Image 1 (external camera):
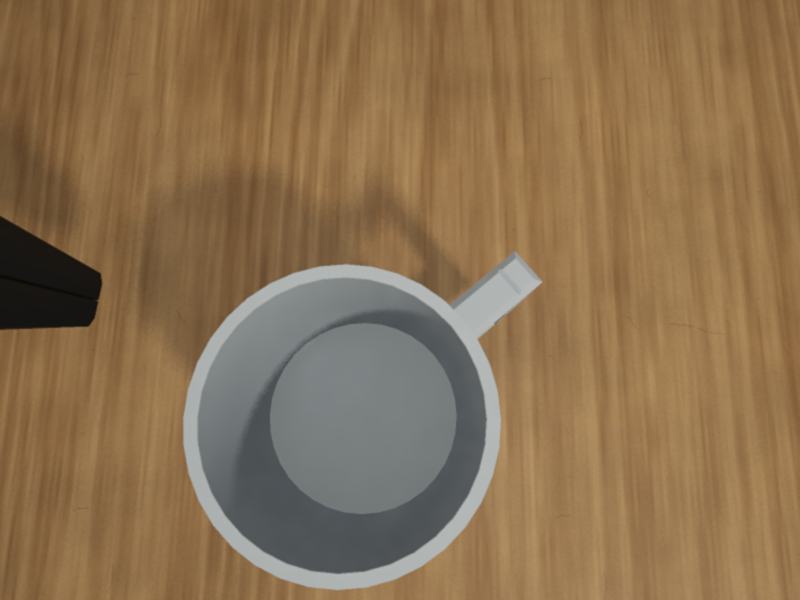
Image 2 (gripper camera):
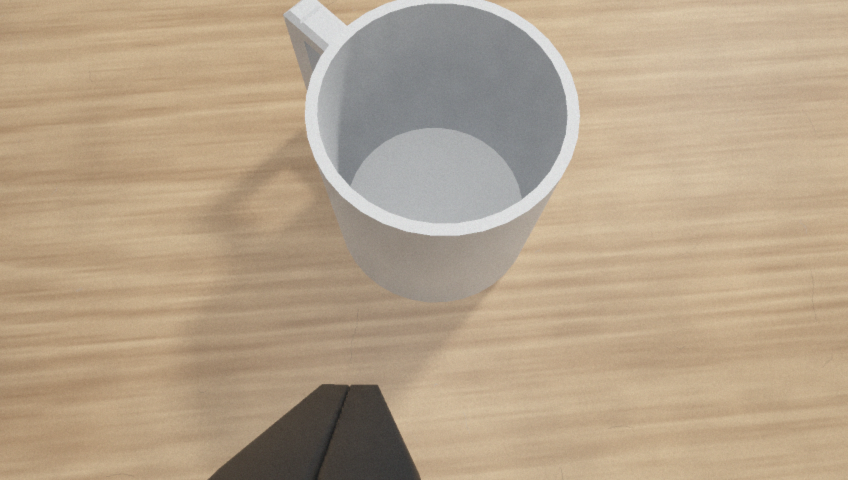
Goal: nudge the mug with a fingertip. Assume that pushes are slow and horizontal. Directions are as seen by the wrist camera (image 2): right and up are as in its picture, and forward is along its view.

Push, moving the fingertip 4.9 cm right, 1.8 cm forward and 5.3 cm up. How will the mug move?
It slides, and turns counterclockwise by about 20° (seen from above).
